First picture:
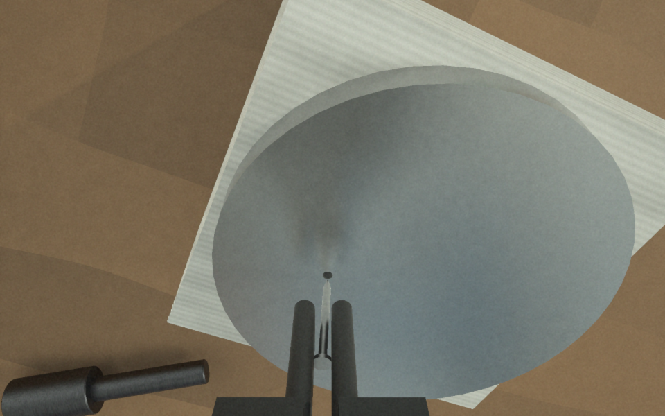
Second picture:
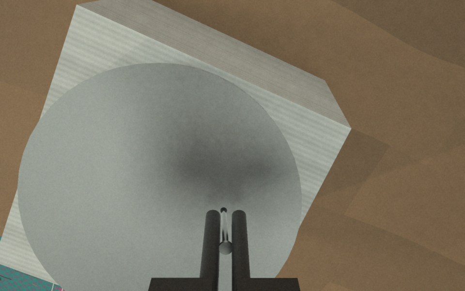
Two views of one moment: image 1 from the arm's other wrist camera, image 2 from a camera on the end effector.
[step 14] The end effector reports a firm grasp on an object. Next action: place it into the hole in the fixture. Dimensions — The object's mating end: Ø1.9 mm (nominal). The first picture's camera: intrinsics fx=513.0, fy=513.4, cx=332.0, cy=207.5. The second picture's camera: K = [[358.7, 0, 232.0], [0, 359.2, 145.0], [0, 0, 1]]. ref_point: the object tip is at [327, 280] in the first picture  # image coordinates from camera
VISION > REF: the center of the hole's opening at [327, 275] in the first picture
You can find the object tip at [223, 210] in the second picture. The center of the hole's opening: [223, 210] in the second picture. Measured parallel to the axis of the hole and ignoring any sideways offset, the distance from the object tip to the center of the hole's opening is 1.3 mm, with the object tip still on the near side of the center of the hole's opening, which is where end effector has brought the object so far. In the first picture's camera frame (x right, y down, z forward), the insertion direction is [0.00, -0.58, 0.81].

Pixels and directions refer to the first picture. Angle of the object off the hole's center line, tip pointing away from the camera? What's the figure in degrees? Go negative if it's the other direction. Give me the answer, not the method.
1

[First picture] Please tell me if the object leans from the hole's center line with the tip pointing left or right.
right

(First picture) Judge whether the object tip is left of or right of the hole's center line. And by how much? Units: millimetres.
0 mm
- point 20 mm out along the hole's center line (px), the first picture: [326, 336]
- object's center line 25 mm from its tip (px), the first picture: [322, 359]
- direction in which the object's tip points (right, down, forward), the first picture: [0.04, -0.56, 0.82]
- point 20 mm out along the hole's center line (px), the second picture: [223, 236]
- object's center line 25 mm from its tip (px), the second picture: [225, 246]
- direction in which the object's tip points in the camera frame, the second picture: [-0.05, -0.26, 0.96]
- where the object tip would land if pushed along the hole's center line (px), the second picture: [223, 209]
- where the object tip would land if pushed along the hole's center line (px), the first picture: [327, 276]
